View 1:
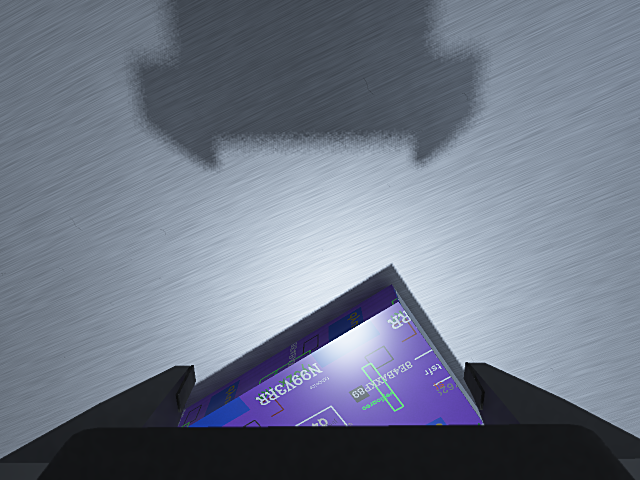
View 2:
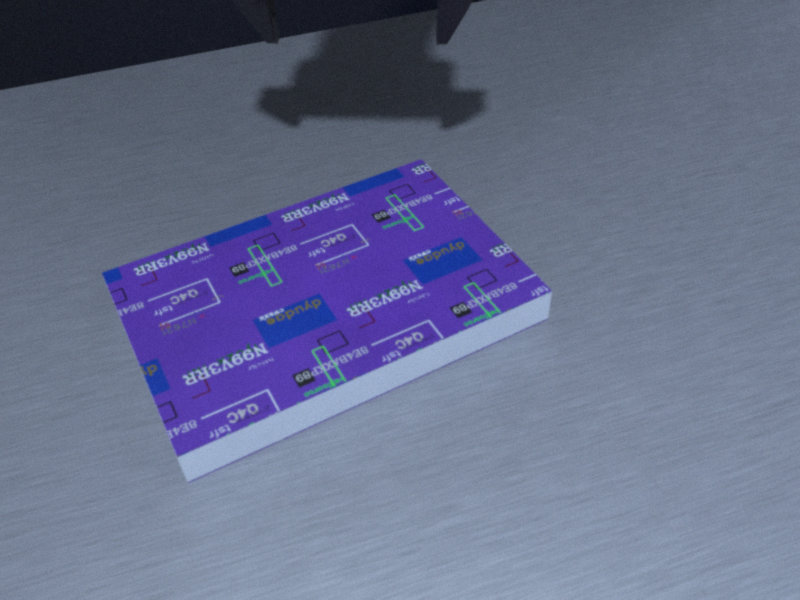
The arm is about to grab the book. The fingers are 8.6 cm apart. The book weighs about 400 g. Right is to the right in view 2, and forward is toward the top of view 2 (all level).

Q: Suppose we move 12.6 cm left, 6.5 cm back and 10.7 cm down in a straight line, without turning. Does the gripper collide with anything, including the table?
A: Yes
